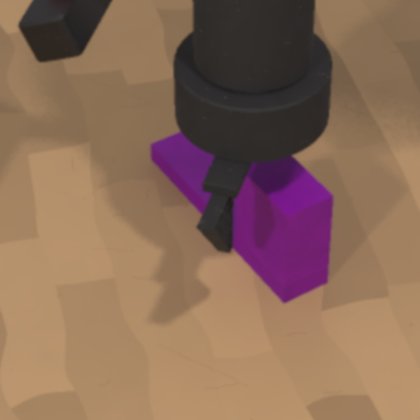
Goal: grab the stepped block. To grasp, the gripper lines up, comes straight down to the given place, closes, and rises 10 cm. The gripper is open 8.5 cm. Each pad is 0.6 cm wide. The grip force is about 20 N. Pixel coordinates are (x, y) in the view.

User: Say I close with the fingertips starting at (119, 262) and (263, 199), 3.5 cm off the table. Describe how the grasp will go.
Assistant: A finger hits the stepped block on the way in.
